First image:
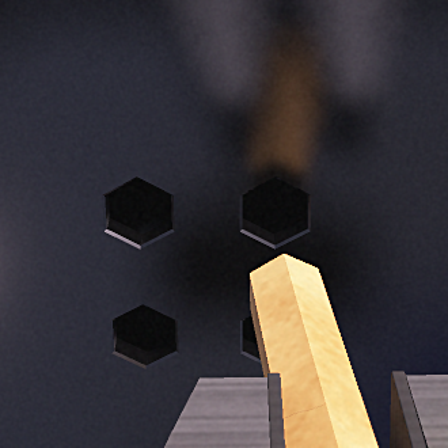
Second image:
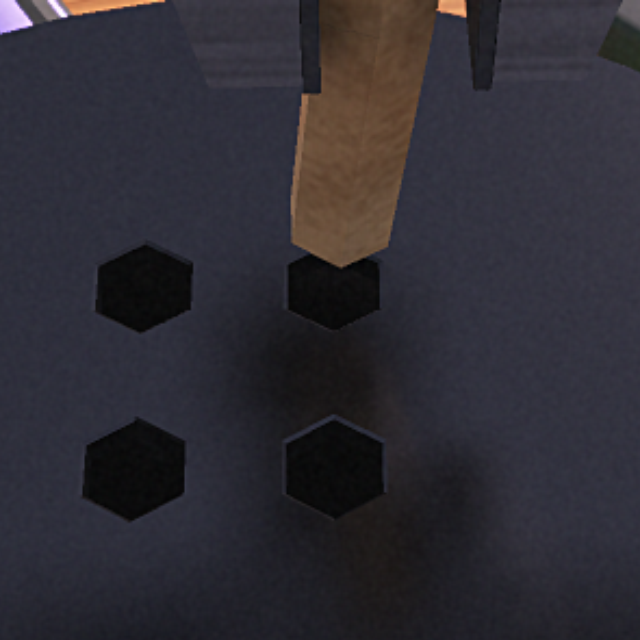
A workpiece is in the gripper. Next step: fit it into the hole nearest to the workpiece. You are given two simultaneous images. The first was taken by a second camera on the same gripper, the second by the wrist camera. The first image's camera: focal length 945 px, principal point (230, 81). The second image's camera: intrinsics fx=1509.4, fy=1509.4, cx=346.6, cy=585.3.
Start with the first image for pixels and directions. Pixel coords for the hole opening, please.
(275, 213)

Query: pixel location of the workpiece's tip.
(283, 286)

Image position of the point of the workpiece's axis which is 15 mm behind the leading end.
(305, 370)

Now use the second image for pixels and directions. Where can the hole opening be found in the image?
(333, 284)

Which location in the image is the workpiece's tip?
(338, 224)

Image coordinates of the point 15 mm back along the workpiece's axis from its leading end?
(359, 96)

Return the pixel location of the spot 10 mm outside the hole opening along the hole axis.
(331, 214)

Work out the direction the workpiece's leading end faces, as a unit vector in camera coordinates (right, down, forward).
[-0.10, 0.40, 0.91]

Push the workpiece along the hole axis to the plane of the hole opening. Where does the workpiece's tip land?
(339, 309)

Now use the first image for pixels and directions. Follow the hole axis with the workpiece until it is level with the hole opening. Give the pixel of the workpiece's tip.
(279, 232)

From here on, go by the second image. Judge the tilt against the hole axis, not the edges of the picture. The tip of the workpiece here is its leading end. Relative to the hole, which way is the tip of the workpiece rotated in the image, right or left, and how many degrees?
Left, 6 degrees

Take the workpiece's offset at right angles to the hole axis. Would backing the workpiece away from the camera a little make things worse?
No

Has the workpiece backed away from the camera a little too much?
No
